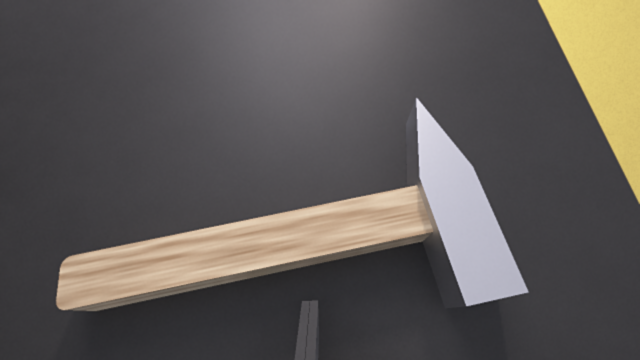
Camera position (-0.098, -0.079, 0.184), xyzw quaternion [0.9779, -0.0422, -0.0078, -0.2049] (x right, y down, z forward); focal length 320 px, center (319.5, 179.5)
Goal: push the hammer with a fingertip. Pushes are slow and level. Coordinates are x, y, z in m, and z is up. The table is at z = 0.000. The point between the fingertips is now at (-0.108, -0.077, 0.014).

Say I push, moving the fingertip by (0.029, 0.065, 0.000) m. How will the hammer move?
It slides, and turns clockwise by about 35° (seen from above).

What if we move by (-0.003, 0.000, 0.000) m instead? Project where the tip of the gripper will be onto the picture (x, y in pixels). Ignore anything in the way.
(305, 317)
